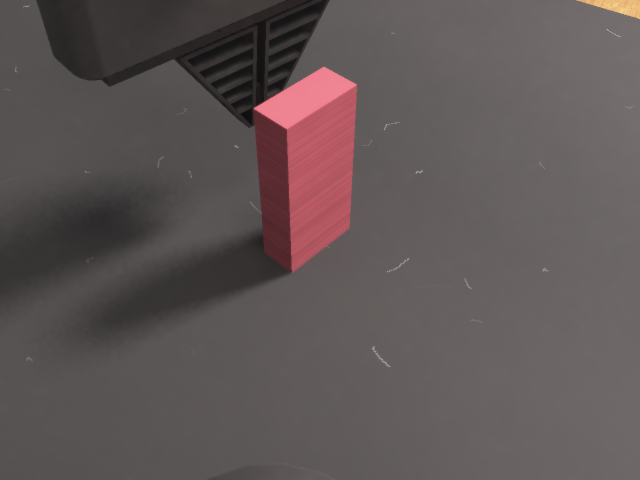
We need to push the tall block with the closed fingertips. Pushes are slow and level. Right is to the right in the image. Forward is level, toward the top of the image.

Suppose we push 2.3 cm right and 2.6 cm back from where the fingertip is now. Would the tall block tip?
Yes
